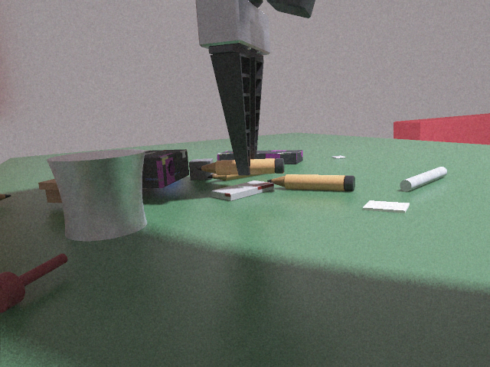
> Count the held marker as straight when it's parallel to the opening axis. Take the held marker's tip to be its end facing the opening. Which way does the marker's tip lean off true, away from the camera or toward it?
Toward
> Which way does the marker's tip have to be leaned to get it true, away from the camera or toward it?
Away
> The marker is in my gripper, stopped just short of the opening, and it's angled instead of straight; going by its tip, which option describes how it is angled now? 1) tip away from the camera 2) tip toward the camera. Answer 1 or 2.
2
